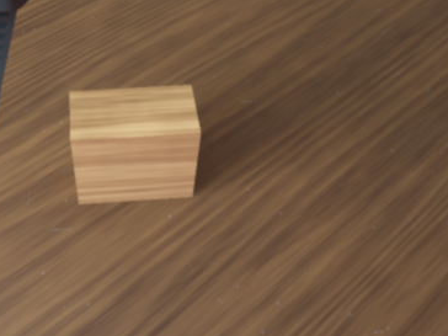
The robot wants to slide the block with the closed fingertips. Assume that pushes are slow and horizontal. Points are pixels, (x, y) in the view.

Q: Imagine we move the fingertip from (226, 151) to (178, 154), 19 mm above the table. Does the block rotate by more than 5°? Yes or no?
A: No
